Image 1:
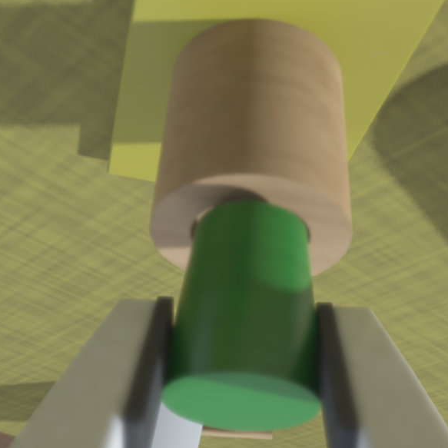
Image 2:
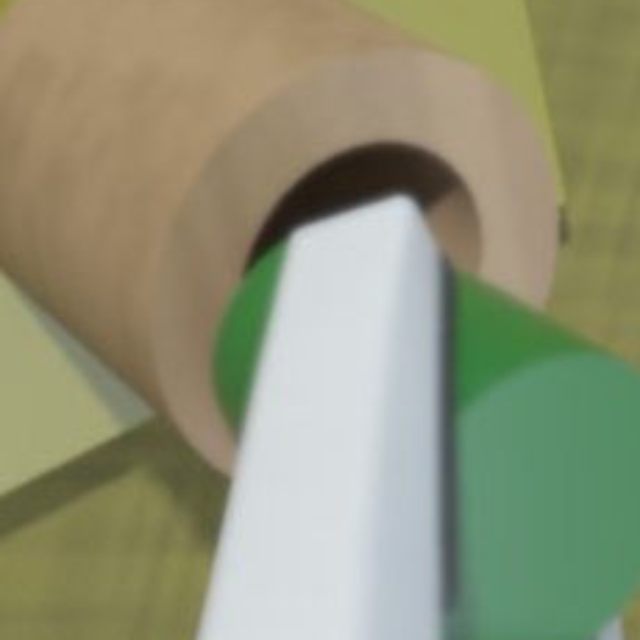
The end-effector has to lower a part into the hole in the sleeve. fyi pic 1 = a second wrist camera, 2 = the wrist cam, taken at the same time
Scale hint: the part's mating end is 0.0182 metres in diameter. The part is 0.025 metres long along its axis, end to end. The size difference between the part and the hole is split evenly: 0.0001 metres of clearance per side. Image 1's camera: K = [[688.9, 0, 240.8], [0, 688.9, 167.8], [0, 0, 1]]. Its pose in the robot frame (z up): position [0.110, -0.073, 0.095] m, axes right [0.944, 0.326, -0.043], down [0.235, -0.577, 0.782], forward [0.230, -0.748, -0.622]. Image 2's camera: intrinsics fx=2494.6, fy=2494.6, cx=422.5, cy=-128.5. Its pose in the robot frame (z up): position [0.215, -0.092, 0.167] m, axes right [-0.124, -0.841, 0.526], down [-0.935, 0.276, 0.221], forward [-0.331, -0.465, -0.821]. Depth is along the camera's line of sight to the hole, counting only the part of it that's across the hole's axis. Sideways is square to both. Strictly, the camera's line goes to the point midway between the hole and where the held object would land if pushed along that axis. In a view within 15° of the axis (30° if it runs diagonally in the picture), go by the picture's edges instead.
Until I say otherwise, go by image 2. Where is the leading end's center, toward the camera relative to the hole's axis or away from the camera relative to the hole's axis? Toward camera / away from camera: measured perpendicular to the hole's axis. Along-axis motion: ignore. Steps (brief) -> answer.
Image 2: leading end at [322, 341], hole at [364, 275]
Image 1: leading end at [251, 233], hole at [250, 236]
Let g be the gap along the axis, d the offset away from image 2's camera, and s the offset downward in image 2
s ≈ 4.9 mm
In image 2 it looks 0.2 mm out along the axis: 0.62 g + 0.79 d - 0.02 s = 0.2
In image 1 it looks 0.1 mm across the axis (right is positive): -0.94 d - 0.34 s = 0.1
Solving: g = 2.9 mm, d = -1.9 mm
=> toward

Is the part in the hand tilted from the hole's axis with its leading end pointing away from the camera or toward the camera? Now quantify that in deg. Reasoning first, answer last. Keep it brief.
Leading end at [322, 341]
20 mm back along its center line: [497, 479]
If it were straight, that would be at [496, 473]
The difference has a component of 4.2 px away from the camera
At about 13.05 px/mm, that's 4.2 / 13.05 = 0.3 mm
Its back end leans asin(0.3 / 20) = 1° that way, so its leading end points toward the camera
=> toward, 1°

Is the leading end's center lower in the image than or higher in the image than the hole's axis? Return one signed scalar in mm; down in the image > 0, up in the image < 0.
4.9
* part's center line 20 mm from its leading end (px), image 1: [242, 367]
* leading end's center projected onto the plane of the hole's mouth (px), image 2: [300, 324]
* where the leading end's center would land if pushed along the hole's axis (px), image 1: [251, 216]
